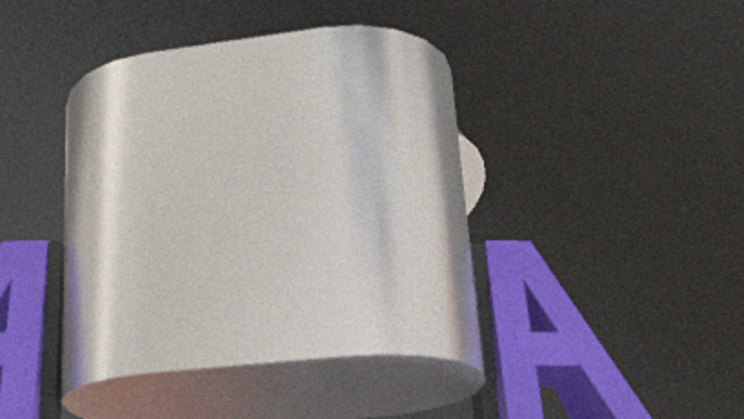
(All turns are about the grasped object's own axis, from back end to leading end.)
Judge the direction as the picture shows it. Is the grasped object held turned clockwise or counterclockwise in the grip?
counterclockwise

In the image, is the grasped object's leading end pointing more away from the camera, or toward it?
away
